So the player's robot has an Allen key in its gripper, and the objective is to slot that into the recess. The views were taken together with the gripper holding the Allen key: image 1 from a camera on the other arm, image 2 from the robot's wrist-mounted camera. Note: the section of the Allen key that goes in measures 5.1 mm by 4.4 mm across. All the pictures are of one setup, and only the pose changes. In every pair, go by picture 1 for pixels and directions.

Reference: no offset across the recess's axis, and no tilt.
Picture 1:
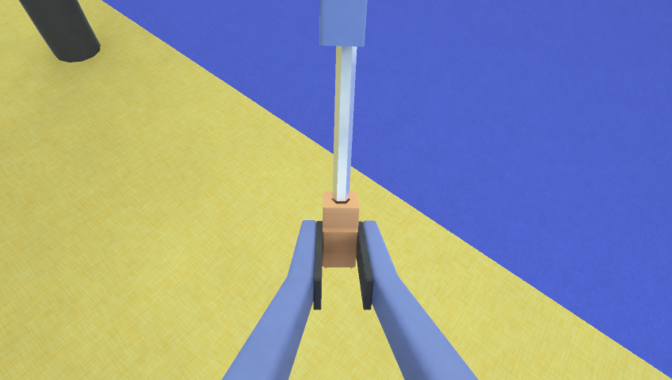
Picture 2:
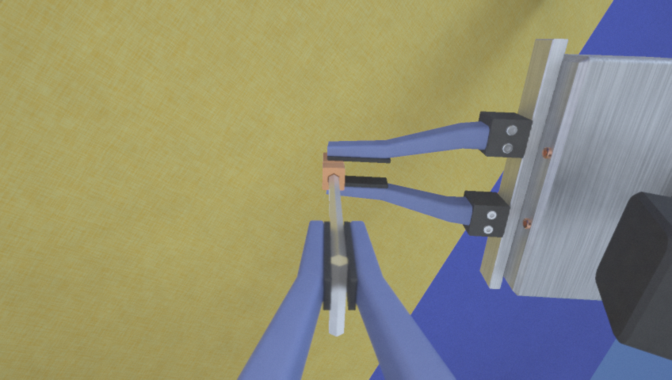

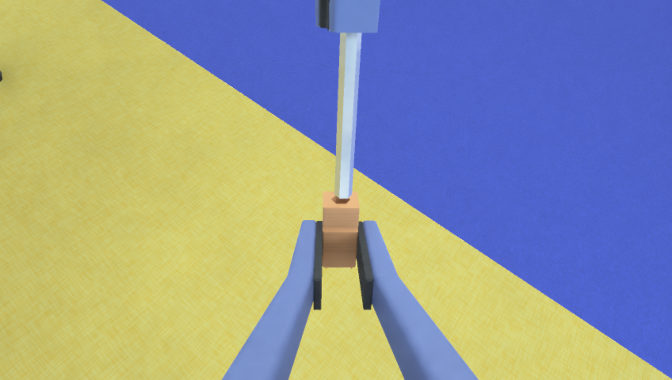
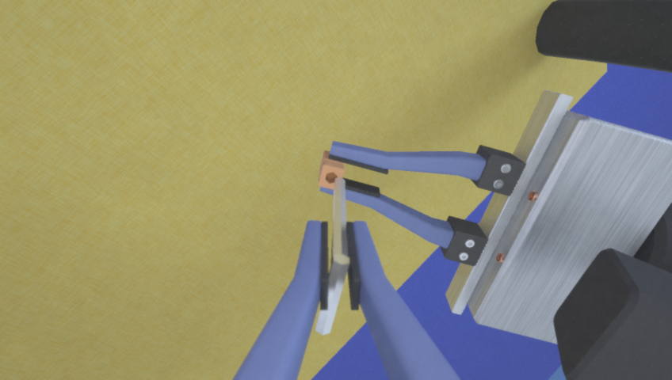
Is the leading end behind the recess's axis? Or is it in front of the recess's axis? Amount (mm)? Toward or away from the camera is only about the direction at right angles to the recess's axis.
in front, 3.7 mm
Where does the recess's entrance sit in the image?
(340, 199)
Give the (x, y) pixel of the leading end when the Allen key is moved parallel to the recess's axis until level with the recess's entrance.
(342, 205)

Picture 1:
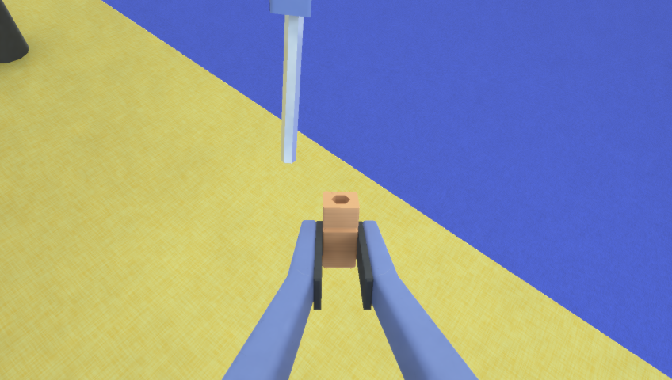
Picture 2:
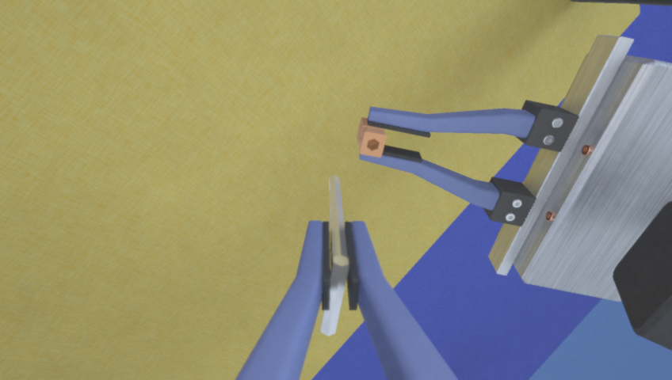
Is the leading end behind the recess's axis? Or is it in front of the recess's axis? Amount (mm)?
behind, 15.2 mm
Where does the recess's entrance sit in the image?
(340, 199)
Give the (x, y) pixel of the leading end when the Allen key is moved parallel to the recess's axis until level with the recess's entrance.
(288, 177)

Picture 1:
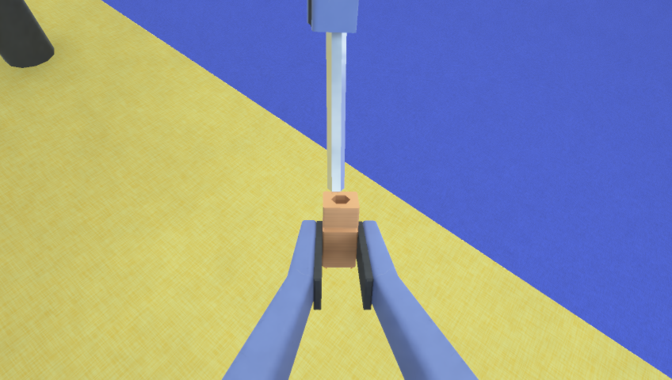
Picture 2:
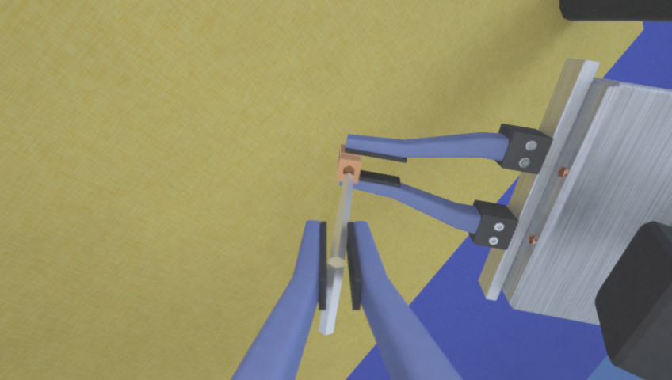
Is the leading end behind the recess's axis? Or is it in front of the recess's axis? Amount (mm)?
in front, 0.1 mm
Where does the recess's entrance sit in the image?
(340, 199)
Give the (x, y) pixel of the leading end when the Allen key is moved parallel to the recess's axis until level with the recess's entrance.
(335, 199)

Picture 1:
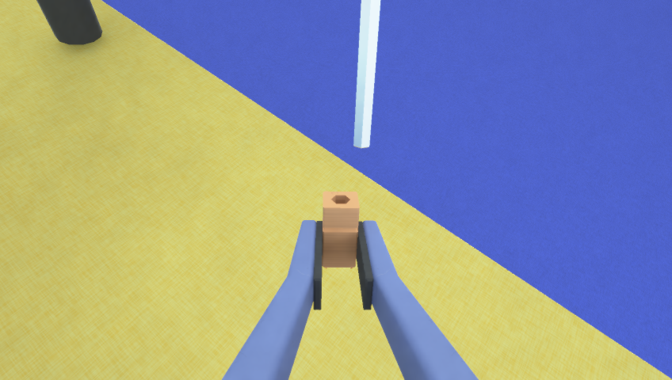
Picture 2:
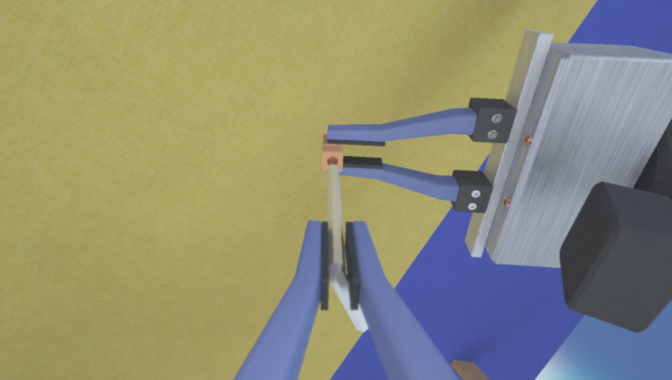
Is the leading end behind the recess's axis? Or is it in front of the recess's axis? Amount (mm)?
behind, 0.7 mm
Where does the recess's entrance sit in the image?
(340, 199)
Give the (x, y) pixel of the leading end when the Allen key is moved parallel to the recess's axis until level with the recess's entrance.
(358, 199)

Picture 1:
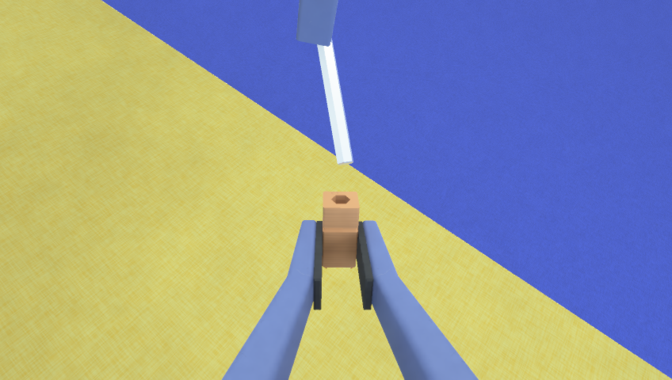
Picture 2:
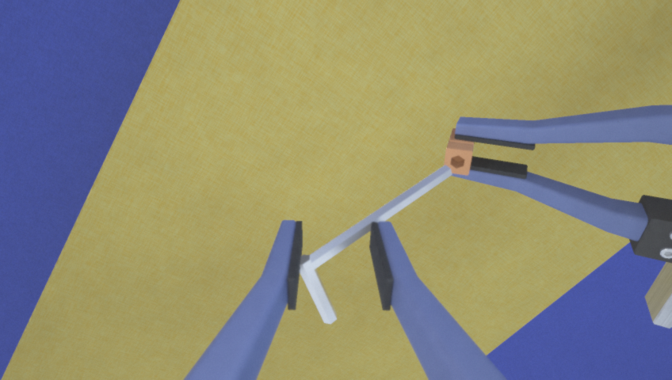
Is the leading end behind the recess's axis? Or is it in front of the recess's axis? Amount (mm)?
behind, 2.8 mm
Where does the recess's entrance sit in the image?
(340, 199)
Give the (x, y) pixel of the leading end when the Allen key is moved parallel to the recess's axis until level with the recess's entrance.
(344, 195)
